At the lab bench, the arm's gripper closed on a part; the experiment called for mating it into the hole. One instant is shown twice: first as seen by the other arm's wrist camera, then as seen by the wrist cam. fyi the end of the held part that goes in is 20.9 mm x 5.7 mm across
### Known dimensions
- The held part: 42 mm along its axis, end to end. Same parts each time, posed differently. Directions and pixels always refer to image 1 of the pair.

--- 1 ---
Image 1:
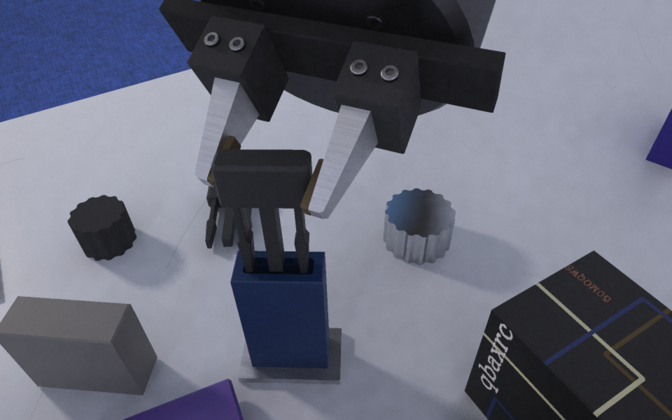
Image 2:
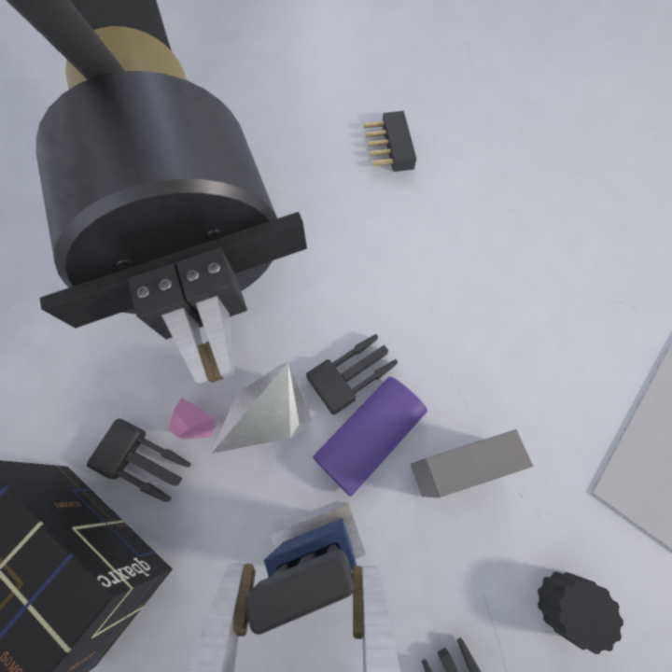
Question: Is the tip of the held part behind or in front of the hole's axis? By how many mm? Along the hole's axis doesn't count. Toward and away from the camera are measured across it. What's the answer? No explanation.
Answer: Behind, 0.1 mm
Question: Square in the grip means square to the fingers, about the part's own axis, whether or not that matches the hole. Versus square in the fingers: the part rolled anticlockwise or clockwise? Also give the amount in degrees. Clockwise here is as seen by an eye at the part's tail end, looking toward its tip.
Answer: Anticlockwise, 21 degrees
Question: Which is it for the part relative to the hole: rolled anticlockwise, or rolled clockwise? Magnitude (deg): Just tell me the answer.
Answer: 0 degrees

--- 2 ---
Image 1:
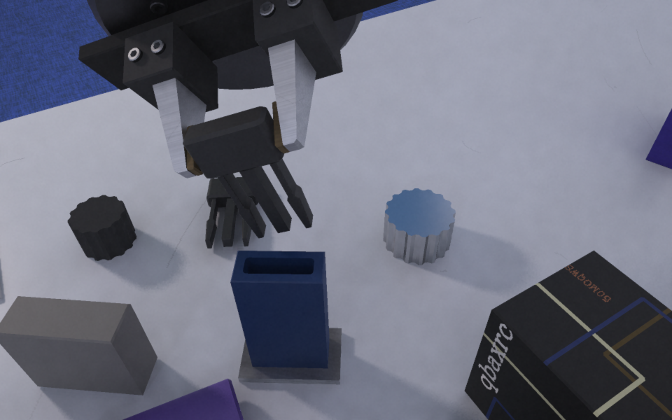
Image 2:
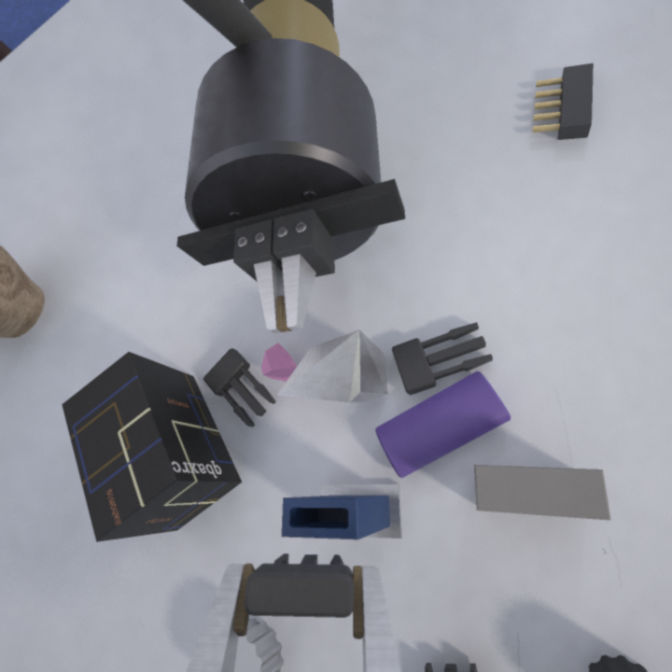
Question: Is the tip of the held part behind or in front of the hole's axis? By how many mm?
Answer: Behind, 13.0 mm
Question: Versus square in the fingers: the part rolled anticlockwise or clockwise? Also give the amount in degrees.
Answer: 0 degrees
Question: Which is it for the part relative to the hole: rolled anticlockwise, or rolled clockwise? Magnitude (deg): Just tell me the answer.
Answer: Clockwise, 1 degree

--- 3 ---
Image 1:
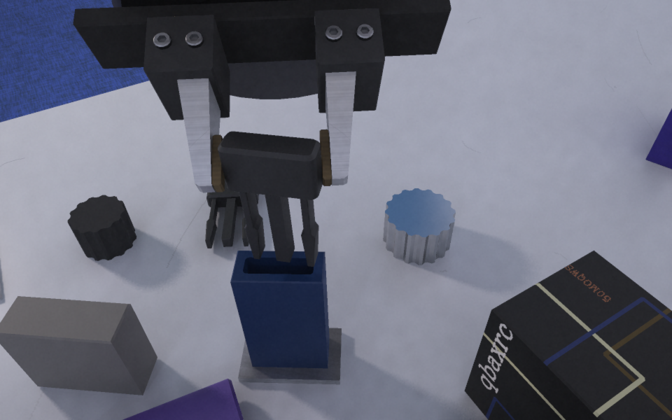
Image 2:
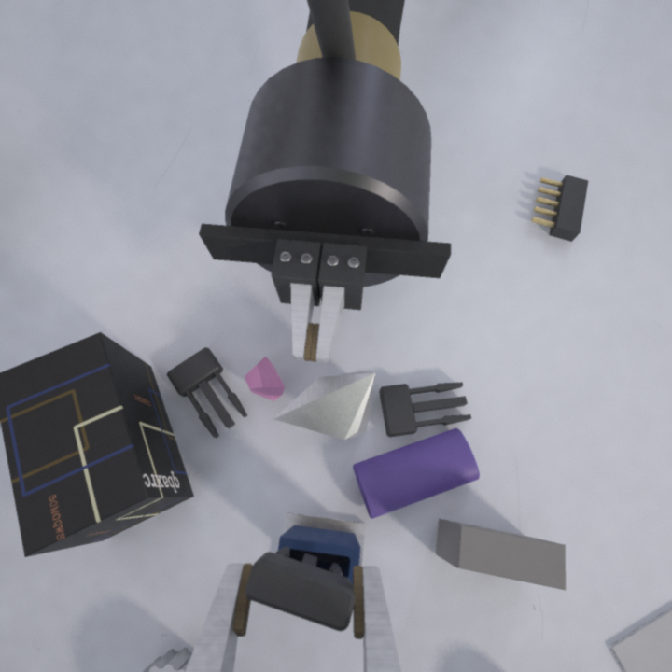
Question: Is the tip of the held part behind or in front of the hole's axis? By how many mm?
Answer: In front, 0.5 mm
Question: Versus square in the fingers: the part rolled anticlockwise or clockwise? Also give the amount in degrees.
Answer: Clockwise, 16 degrees
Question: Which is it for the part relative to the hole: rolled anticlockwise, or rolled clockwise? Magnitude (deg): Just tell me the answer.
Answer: Clockwise, 10 degrees

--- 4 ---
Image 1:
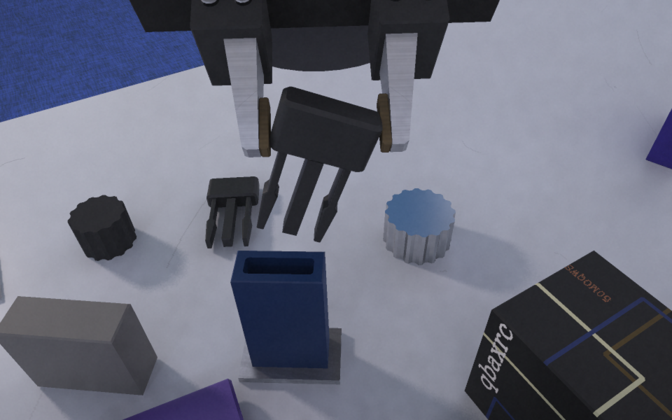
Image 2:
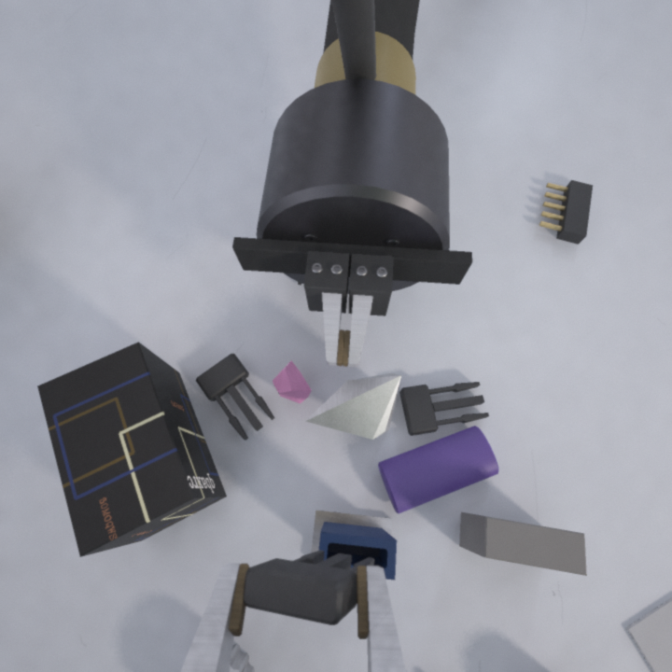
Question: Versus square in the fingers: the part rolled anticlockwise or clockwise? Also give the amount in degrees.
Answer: Clockwise, 4 degrees
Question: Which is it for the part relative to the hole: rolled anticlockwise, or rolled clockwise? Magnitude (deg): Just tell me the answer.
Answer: Anticlockwise, 1 degree

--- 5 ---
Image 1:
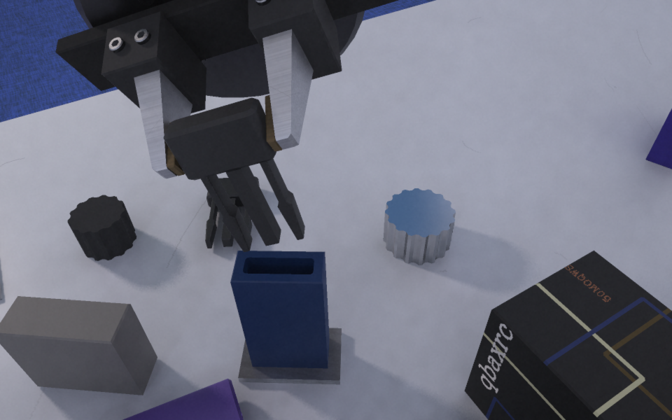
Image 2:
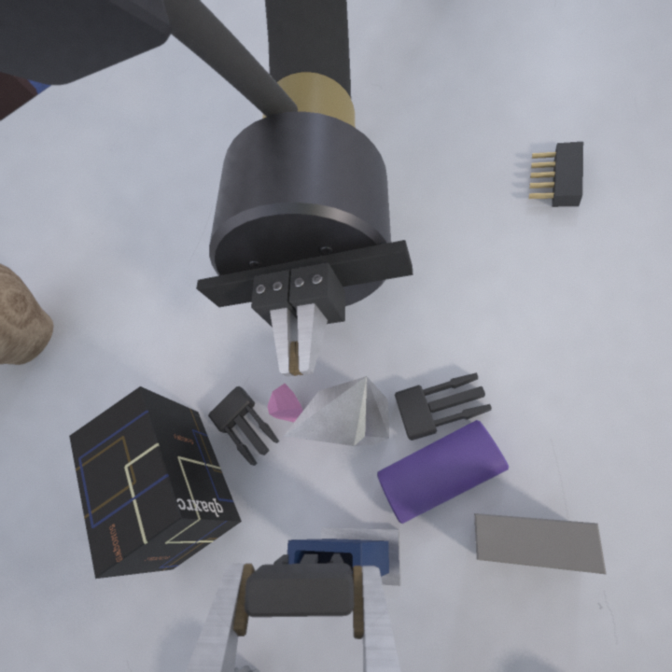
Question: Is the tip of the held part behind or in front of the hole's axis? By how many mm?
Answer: 0.0 mm
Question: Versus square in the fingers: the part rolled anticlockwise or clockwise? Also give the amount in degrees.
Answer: Anticlockwise, 2 degrees
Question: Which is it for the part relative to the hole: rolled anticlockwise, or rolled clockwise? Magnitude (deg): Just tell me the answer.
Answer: Anticlockwise, 2 degrees

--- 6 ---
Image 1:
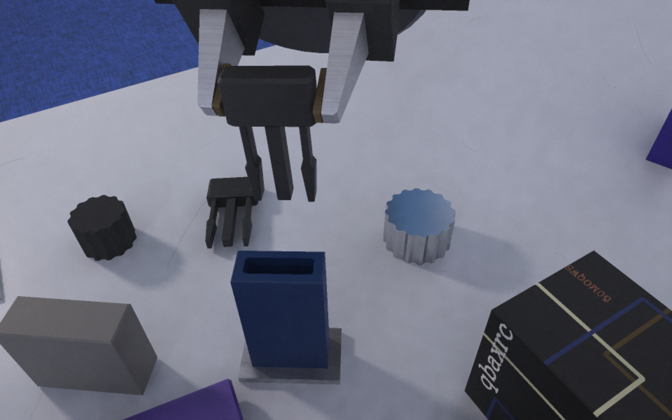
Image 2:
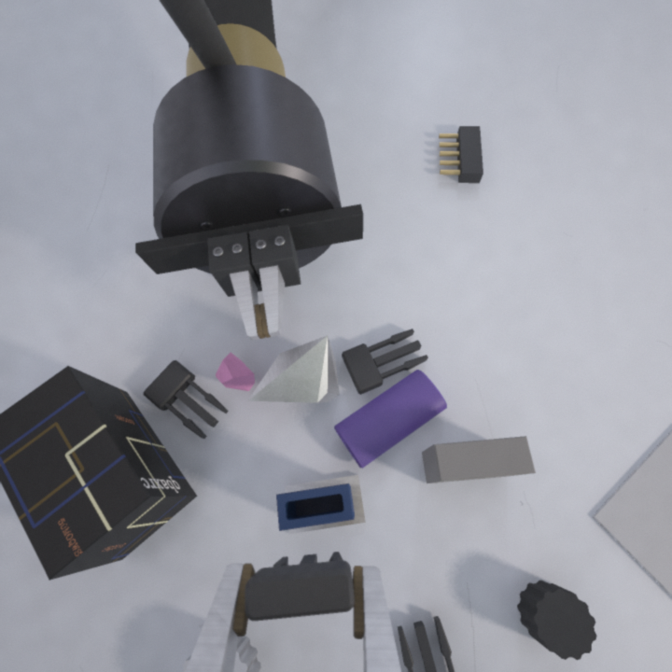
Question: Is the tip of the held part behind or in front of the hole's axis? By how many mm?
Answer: Behind, 15.9 mm
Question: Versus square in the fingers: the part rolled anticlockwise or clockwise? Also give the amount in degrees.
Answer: Anticlockwise, 6 degrees
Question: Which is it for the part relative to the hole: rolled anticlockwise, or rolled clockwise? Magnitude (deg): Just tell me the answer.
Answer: Clockwise, 3 degrees
